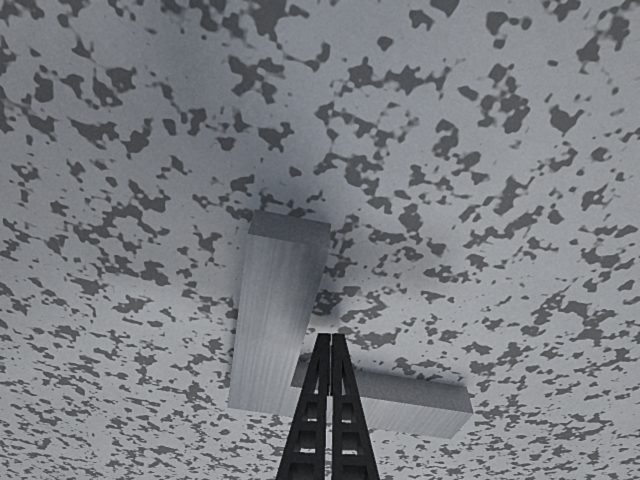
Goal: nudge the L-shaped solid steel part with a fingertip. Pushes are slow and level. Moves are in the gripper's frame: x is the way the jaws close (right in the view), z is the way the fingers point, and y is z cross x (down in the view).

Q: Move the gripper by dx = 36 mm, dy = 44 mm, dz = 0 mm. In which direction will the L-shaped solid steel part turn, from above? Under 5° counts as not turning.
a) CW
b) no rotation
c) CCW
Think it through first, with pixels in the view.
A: The push goes from (331, 339) to (418, 410).
In the view, it goes mostly right.
The center of mass is at (321, 364).
The push's line passes above the center of mass.
Pushing right, above the center of mass, turns it clockwise.
Answer: a

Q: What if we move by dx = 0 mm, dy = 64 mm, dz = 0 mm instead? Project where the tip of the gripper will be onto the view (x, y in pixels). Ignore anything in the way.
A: (329, 431)

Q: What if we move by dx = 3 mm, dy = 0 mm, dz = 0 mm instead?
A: (341, 340)
